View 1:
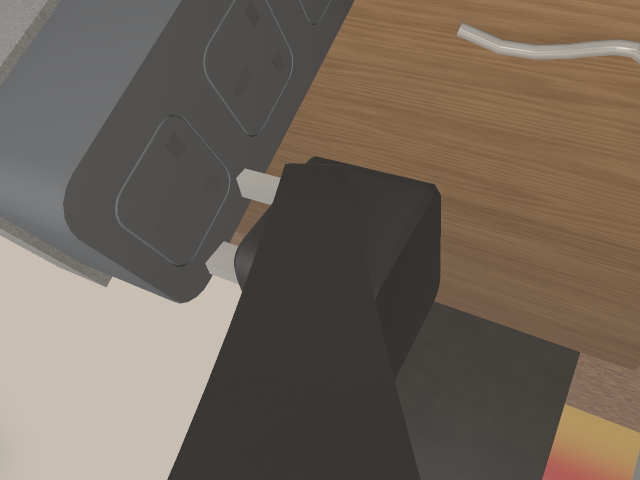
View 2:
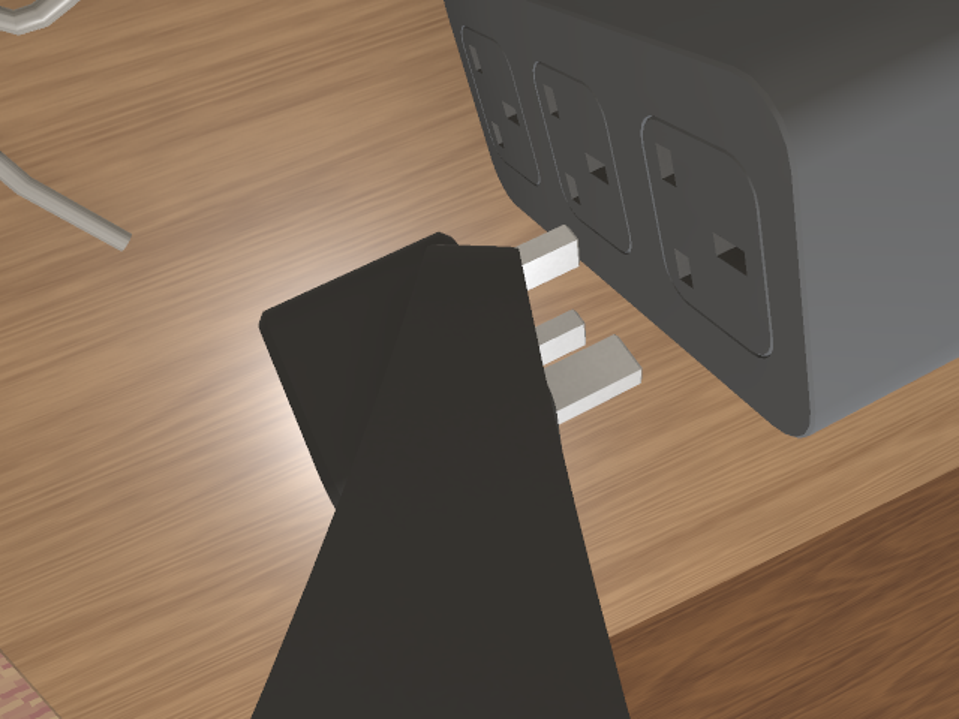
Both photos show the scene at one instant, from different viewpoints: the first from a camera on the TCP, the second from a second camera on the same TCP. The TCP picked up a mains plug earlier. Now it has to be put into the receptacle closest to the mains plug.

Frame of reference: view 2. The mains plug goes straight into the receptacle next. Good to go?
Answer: Not yet. Twist the mains plug 19.4° anticlockwise, as seen from its back end. Shift the mains plug 6.2 mm toward the top of the picture and 4.8 mm further from the camera. Then guide it straight in.
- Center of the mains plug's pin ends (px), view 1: (232, 236)
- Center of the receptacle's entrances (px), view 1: (179, 194)
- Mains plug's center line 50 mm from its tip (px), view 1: (410, 295)
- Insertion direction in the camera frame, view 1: [-0.86, -0.27, 0.43]
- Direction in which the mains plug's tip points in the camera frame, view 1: [-0.86, -0.27, 0.43]
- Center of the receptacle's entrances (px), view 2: (704, 237)
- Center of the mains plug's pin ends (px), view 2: (606, 325)
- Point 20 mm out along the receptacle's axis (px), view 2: (604, 285)
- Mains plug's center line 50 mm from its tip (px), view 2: (328, 460)
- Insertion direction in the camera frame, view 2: [0.89, -0.43, 0.14]
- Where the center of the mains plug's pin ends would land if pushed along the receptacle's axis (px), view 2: (731, 264)
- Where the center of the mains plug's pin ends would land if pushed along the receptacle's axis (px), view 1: (162, 214)
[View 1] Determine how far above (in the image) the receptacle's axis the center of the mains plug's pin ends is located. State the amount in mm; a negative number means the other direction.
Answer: -6.6
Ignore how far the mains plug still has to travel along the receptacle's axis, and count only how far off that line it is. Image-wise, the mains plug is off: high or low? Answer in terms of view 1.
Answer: Low
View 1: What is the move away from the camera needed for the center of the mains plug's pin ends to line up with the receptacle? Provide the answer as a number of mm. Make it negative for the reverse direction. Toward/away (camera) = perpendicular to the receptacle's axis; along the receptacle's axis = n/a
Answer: 4.2
